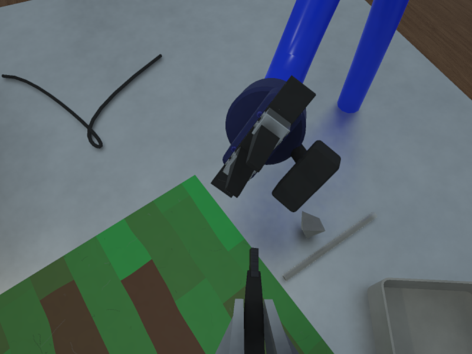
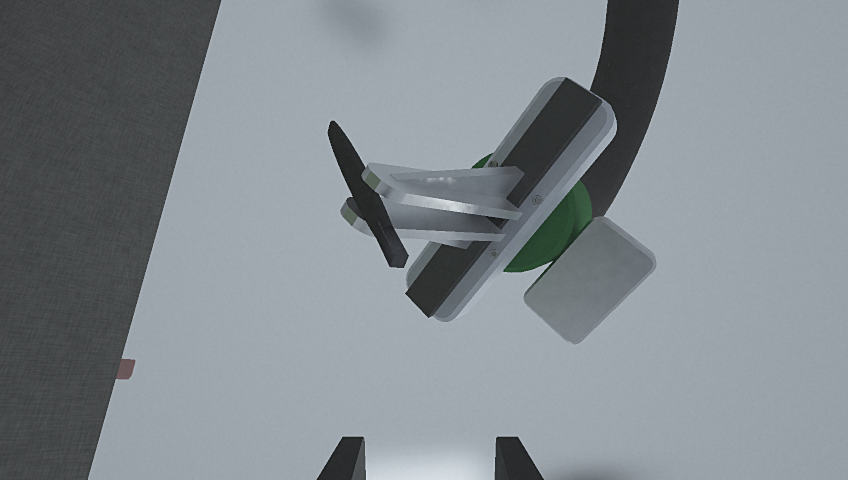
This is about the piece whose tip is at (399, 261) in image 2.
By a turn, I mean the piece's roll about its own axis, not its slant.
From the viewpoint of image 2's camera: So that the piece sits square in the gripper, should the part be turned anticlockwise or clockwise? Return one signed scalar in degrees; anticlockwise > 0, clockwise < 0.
-13

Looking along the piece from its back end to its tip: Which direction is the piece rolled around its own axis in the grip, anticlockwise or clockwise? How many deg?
13 degrees clockwise
